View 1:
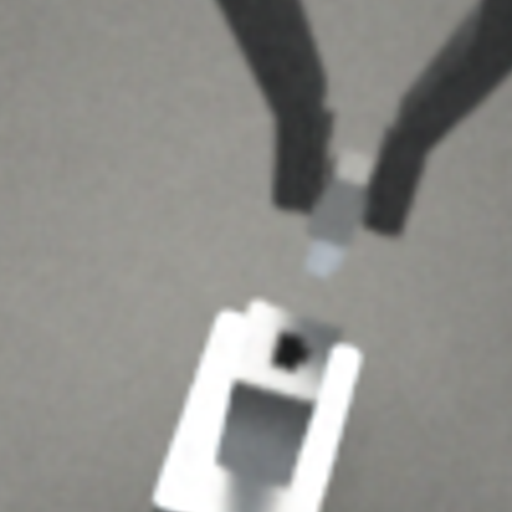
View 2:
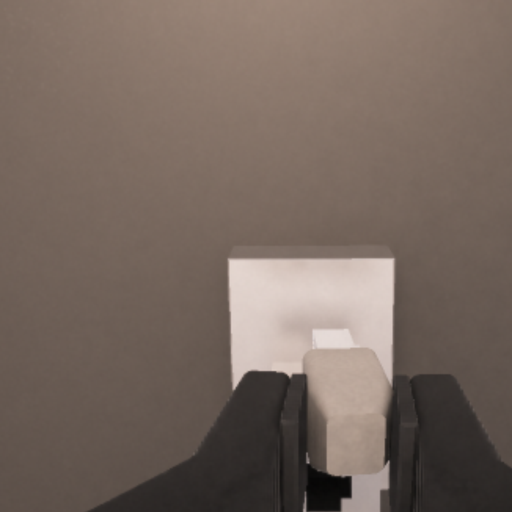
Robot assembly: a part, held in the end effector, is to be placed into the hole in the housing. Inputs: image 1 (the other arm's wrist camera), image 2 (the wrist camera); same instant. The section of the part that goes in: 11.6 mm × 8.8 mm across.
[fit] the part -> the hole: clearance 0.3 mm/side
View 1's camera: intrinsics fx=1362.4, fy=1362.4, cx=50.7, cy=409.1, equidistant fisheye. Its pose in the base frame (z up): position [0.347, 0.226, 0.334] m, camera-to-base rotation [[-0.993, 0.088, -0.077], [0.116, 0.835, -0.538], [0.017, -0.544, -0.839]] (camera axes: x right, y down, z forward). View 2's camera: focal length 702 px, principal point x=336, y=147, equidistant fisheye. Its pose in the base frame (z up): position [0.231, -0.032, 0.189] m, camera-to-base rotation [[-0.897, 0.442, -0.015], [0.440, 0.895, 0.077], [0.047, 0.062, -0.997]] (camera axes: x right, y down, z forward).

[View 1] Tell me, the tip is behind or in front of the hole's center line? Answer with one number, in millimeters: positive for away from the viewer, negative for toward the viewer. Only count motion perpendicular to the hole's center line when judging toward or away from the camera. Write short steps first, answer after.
View 1: tip at x=320, y=259, hole at x=287, y=351
View 2: tip at x=330, y=357, hole at x=323, y=488
Let g be the gap along the axis, d the offset away from view 1's camera, and s the offset to the right in view 1
s ≈ 1.9 mm
In view 1 it looks 25.7 mm out along the axis: 0.6 g + 0.8 d = 25.7
In view 2 it looks -24.9 mm out along the axis: 0.52 g - 0.85 d + 0.02 s = -24.9
Solving: g = 2.0 mm, d = 30.6 mm
Answer: 30.6

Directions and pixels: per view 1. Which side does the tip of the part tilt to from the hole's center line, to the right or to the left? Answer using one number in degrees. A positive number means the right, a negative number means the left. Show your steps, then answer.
Tip at x=320, y=259
30 mm back along its center line: x=348, y=184
If it were straight, that would be at x=340, y=181
The difference has a component of 7.6 px to the right
At about 4.08 px/mm, that's 7.6 / 4.08 = 1.9 mm
Its back end leans asin(1.9 / 30) = 4° that way, so its tip points to the left
Answer: -4

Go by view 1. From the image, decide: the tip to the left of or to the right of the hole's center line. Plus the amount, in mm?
Right, 1.9 mm
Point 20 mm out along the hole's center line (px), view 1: x=300, y=302
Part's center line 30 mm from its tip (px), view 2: x=350, y=426
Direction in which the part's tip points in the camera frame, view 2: [-0.11, -0.06, 0.99]
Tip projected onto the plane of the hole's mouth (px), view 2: x=329, y=353
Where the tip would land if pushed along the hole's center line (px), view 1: x=318, y=264
